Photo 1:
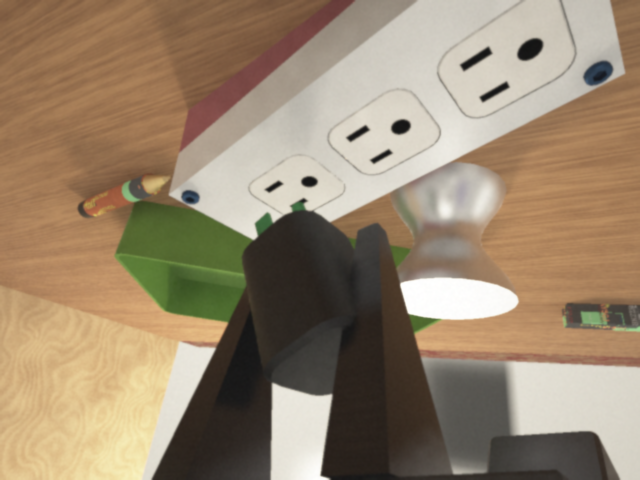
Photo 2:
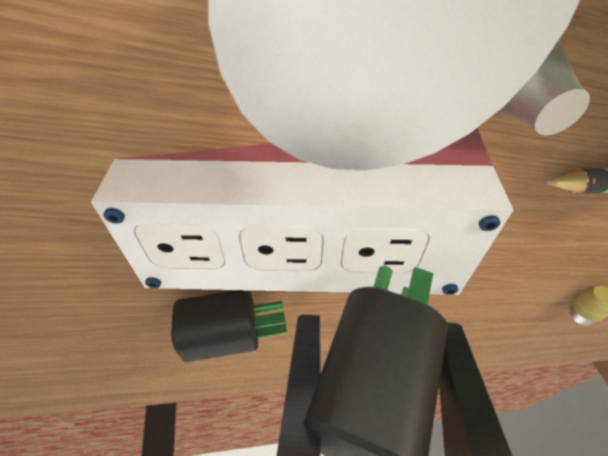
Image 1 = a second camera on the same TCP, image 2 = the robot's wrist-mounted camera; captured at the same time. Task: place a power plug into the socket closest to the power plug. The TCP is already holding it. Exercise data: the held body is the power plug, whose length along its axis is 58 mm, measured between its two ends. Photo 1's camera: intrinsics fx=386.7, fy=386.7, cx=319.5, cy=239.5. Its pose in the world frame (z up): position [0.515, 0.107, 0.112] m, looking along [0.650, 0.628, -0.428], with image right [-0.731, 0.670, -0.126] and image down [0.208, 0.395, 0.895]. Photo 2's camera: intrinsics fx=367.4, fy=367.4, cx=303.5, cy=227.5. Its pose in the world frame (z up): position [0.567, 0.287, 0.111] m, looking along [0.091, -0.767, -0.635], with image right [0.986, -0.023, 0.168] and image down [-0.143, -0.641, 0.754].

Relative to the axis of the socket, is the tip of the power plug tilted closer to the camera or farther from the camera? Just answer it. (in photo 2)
Farther
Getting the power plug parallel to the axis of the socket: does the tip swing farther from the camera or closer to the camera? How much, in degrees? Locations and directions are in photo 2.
Closer, 6°
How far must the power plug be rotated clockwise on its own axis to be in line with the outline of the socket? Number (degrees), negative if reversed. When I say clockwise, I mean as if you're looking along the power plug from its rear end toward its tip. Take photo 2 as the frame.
-3
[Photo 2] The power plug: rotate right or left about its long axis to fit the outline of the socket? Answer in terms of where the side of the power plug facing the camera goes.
Left
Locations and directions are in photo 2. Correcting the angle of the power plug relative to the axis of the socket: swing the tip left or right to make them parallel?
Left
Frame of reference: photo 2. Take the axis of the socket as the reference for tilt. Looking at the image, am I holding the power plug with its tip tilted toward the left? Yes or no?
No
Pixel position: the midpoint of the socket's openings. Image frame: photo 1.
[297, 189]
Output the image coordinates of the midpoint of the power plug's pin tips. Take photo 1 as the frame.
[285, 217]
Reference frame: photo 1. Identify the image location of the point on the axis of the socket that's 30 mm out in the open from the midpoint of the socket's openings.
[295, 263]
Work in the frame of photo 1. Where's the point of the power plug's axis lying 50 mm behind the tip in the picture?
[327, 338]
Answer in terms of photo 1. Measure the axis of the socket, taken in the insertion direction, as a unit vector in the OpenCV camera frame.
[-0.02, -0.84, 0.54]
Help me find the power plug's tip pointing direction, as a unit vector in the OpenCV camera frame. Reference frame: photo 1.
[-0.28, -0.66, 0.69]
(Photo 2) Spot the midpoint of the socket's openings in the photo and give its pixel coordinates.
[383, 252]
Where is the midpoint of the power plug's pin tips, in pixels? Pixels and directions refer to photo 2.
[402, 275]
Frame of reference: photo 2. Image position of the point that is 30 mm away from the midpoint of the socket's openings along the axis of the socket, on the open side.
[394, 331]
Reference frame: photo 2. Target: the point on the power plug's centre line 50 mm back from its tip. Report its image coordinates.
[363, 427]
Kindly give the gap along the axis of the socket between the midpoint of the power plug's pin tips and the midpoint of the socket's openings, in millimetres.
9 mm
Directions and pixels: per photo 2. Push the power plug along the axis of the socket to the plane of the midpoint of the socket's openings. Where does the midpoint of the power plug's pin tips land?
[398, 252]
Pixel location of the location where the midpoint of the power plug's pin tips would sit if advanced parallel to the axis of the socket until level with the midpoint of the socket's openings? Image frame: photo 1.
[286, 196]
